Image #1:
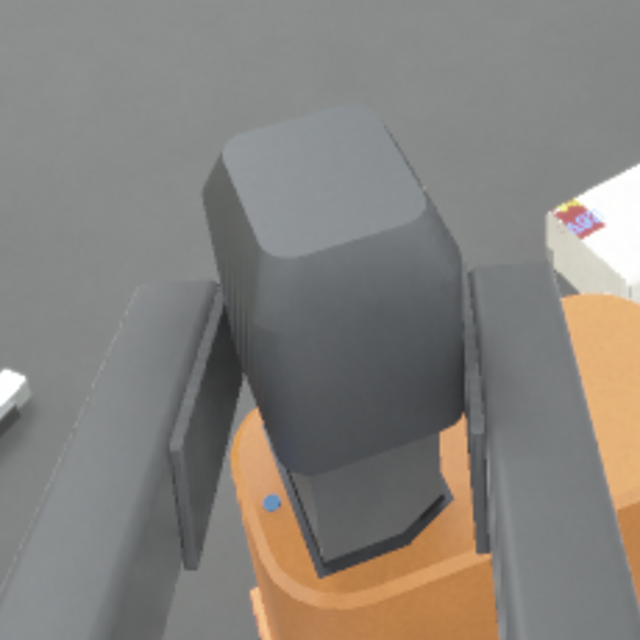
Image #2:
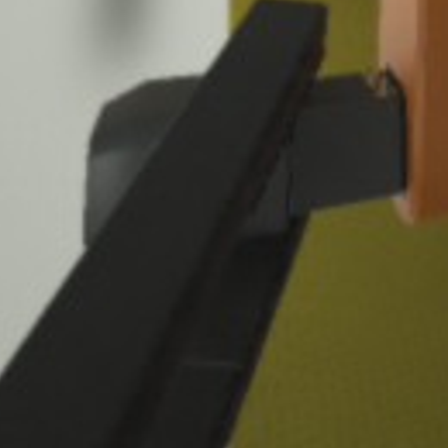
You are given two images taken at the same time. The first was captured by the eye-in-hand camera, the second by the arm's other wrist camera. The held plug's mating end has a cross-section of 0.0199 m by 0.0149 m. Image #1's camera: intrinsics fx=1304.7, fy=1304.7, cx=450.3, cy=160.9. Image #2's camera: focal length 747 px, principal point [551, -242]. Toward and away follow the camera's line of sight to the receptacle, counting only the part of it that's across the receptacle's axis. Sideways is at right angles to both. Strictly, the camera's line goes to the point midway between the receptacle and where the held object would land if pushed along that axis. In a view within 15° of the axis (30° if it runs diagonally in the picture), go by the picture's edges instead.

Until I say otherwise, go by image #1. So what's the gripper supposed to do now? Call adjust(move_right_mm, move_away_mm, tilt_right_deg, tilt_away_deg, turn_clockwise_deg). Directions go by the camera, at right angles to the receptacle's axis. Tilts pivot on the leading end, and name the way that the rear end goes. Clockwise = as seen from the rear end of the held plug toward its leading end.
adjust(0.0, -0.1, 0, 0, 0)
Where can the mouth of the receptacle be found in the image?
[360, 472]
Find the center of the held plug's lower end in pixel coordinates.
[359, 469]
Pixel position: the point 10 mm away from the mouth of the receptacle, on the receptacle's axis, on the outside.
[353, 418]
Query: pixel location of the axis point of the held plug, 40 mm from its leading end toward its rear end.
[326, 217]
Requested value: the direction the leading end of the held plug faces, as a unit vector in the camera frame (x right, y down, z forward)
[0.03, 0.75, 0.66]
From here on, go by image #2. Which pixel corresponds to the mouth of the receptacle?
[393, 124]
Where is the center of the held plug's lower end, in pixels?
[390, 124]
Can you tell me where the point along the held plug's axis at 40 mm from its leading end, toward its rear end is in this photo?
[132, 164]
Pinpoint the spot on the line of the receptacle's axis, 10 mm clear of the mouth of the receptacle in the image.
[335, 133]
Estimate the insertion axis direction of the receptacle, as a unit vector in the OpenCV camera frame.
[0.91, 0.05, 0.40]
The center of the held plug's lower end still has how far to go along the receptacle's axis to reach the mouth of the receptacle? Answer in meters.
0.0006 m
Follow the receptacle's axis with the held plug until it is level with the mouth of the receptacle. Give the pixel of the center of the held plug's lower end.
[393, 124]
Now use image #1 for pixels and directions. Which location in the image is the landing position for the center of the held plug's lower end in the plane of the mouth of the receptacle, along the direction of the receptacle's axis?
[359, 472]
